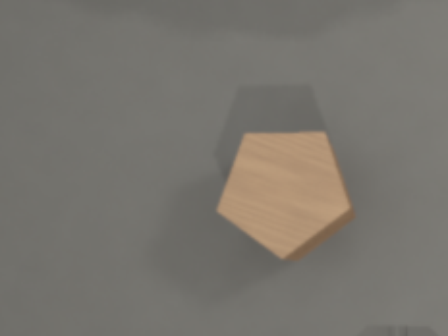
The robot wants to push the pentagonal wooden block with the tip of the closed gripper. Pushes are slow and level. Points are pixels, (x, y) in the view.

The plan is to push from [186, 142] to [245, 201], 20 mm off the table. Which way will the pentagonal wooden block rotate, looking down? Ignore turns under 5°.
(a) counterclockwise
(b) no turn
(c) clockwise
a
